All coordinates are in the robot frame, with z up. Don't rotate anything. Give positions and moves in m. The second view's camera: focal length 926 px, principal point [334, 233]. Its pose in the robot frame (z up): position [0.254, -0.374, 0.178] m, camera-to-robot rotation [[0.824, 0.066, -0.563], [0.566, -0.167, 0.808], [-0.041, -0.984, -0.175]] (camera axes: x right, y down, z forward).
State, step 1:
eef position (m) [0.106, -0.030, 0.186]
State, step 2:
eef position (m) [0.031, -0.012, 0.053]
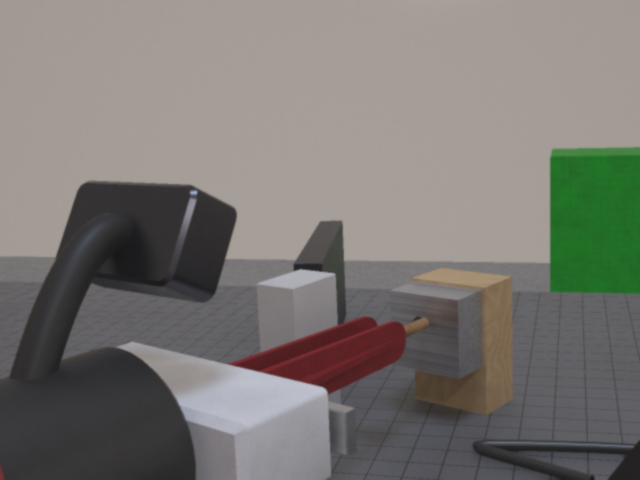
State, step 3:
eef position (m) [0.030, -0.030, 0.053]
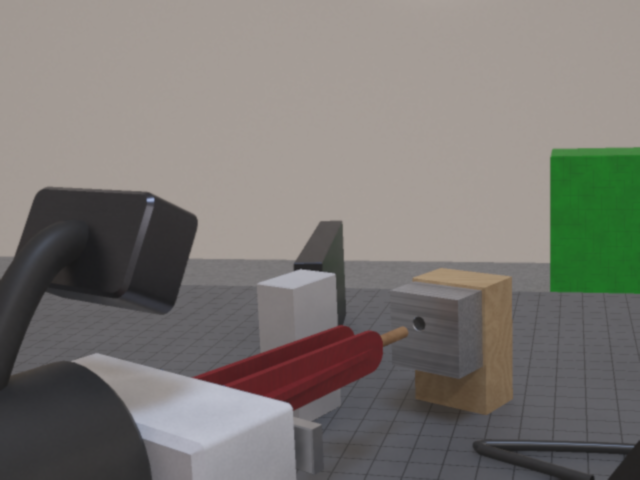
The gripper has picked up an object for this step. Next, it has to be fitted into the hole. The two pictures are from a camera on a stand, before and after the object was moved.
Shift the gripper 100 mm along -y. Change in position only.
[0.000, -0.100, 0.000]
